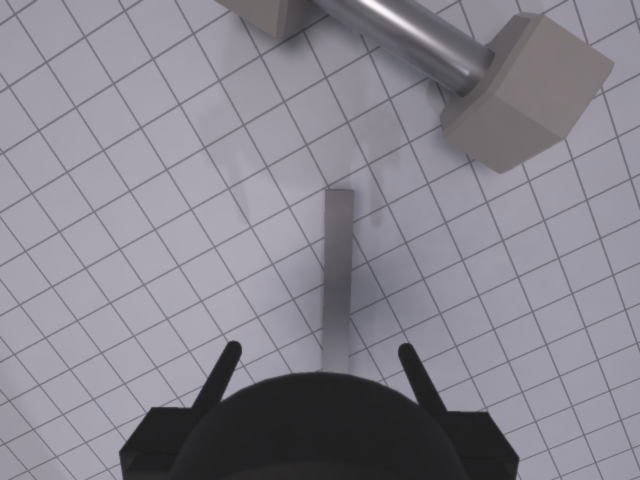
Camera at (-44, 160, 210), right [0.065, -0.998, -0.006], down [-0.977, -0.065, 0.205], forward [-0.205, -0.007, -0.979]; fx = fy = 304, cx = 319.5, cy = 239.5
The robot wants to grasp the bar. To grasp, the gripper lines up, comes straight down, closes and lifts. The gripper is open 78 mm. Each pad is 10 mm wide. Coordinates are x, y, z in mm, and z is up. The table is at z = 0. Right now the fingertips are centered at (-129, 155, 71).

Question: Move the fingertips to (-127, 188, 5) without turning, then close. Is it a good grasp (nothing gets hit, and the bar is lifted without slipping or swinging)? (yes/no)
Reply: no

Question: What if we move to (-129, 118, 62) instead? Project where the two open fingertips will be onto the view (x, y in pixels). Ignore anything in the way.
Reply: (316, 343) and (462, 345)

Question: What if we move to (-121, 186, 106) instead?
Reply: (137, 375) and (340, 378)
